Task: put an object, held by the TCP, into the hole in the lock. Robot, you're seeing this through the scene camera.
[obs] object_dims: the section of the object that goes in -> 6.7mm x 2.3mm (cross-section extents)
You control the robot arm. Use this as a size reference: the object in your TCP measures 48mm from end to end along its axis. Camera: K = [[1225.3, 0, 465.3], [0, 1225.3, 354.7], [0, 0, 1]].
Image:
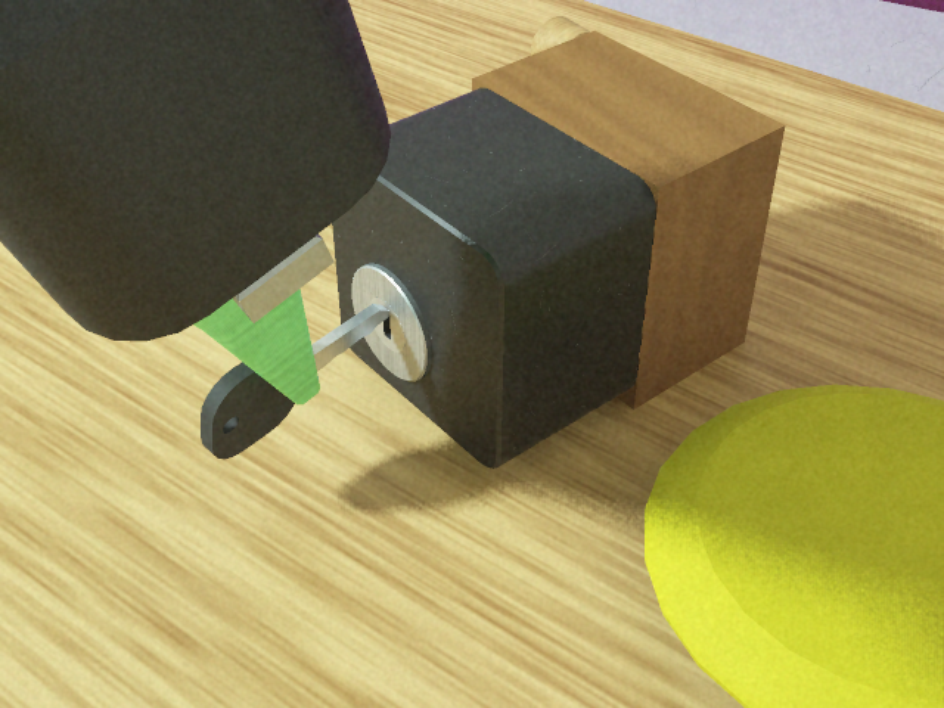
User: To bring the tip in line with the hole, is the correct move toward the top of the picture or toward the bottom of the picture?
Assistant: Down

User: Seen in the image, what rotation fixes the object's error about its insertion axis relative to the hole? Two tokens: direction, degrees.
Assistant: anticlockwise 12.0

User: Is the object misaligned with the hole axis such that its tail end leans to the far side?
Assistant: No

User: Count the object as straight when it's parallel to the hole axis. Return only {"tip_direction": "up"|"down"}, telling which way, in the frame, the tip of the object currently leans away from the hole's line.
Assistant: {"tip_direction": "up"}
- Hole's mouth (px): [387, 325]
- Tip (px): [384, 311]

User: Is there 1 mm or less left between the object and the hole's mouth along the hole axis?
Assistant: Yes
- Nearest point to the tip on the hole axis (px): [385, 325]
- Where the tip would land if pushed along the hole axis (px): [386, 310]
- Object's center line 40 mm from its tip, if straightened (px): [219, 391]
